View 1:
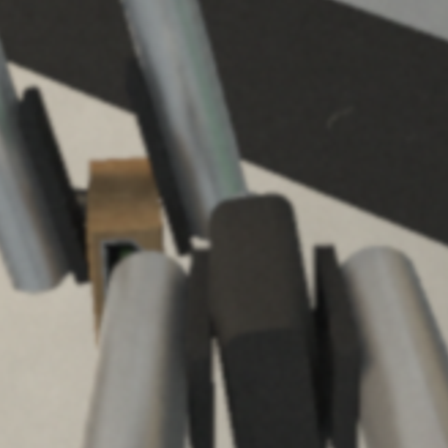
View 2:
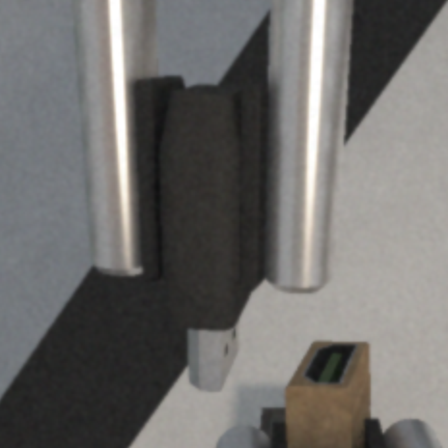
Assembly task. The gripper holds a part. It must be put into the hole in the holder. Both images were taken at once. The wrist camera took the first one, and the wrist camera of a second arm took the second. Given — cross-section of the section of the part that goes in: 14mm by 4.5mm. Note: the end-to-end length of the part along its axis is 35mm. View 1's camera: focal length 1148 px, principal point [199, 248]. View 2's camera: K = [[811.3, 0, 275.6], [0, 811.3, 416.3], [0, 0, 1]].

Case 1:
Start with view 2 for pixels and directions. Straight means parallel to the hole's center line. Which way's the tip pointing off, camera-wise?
Away from the camera.
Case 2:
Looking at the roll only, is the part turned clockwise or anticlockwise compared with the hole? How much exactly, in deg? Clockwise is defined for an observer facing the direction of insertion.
anticlockwise, 7°
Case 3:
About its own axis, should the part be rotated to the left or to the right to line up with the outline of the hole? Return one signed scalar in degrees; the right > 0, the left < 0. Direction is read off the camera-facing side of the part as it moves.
-7
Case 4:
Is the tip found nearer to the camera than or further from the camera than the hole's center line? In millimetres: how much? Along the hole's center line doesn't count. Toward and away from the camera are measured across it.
nearer, 1 mm
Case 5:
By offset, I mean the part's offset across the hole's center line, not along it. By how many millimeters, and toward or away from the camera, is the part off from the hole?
1 mm toward the camera.
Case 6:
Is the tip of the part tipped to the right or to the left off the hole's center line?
left
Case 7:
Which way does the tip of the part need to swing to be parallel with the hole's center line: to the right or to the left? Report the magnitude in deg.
right, 5°
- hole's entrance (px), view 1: [129, 300]
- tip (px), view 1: [258, 249]
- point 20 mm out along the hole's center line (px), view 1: [135, 390]
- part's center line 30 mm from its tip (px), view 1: [272, 384]
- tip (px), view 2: [213, 370]
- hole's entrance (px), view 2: [329, 362]
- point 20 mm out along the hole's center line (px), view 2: [325, 211]
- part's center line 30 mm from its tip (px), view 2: [212, 132]
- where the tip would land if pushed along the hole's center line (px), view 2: [213, 373]
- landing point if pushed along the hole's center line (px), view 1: [258, 247]
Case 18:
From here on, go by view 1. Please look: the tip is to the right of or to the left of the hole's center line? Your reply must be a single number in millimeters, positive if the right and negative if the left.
+15
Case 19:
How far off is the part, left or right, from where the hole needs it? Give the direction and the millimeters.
15 mm right
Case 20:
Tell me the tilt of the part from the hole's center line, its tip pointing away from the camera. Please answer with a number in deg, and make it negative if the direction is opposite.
+1
